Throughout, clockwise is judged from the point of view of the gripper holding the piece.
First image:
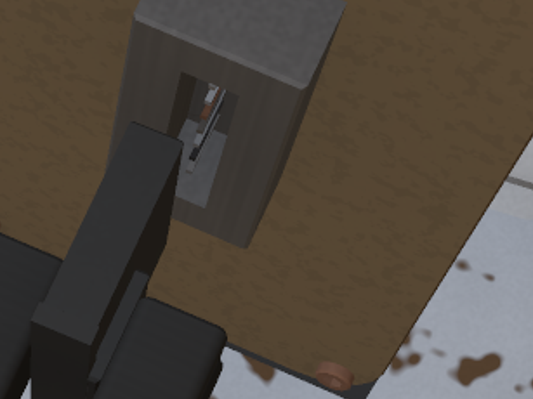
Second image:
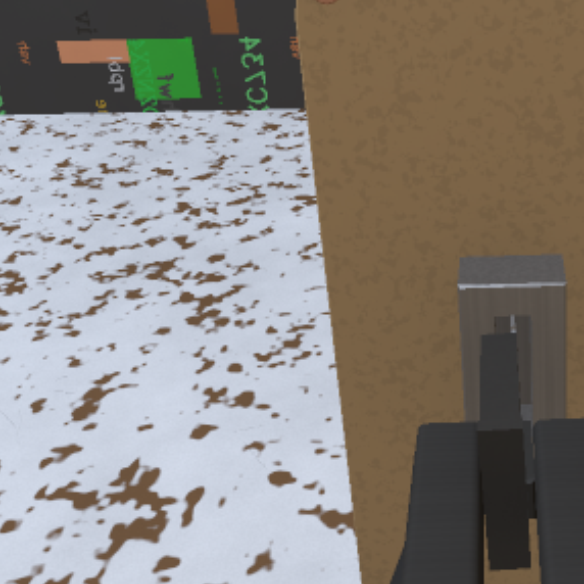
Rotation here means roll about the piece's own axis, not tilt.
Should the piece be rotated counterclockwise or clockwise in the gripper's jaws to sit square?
clockwise
